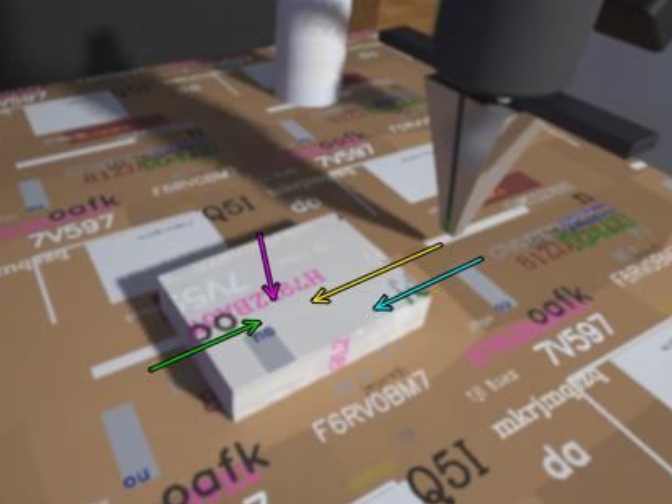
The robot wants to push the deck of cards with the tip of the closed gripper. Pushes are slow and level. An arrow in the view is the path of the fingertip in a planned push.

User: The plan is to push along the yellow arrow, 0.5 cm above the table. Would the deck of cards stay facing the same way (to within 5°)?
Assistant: Yes
